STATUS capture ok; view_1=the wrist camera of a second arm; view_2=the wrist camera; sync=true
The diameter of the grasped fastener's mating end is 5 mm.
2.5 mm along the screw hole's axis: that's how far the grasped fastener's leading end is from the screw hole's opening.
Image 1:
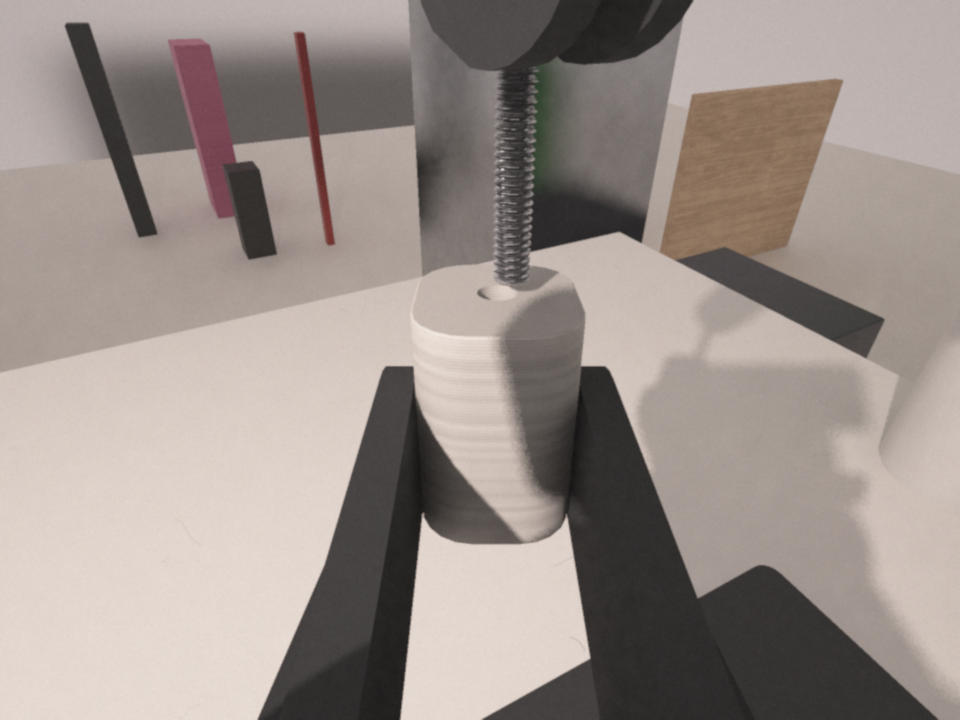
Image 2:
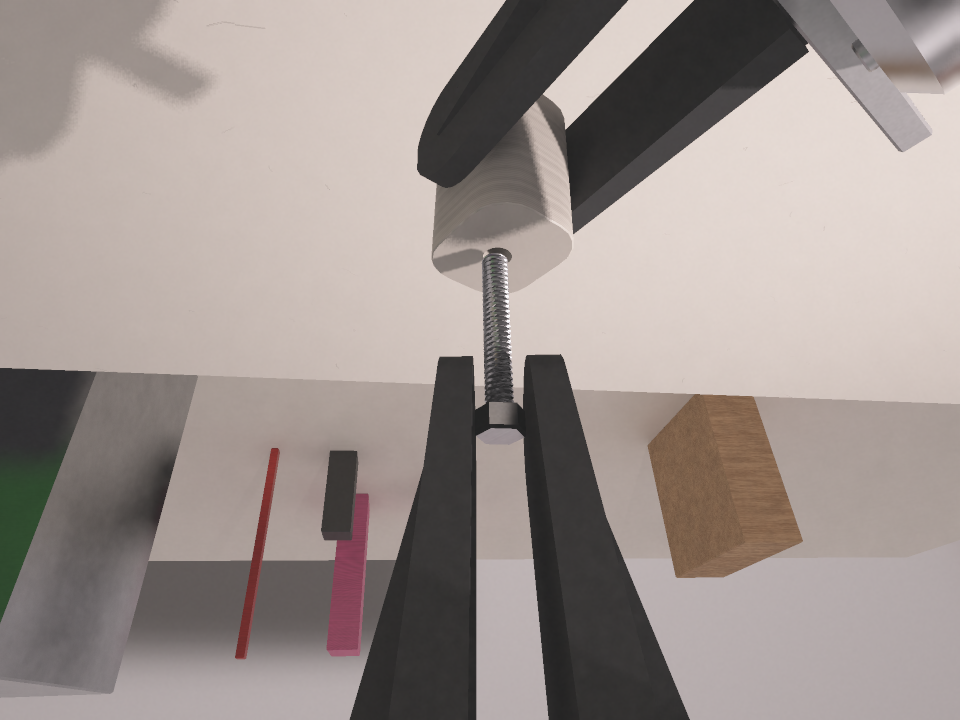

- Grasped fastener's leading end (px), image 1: [511, 279]
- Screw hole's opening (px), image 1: [497, 292]
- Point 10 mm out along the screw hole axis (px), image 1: [498, 220]
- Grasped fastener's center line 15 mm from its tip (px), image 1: [514, 163]
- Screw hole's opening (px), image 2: [497, 256]
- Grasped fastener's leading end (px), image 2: [494, 260]
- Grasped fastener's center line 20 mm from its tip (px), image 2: [497, 350]
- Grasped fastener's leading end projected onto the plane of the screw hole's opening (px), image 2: [494, 249]
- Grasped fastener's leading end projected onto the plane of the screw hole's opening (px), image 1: [510, 296]
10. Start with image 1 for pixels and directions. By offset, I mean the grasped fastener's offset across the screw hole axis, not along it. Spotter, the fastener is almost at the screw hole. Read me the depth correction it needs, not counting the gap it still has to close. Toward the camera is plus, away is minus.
-1.3 mm
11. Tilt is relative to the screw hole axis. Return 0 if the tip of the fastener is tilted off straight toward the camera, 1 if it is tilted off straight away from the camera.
1
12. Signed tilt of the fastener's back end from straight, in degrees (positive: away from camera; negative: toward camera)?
-2.7°
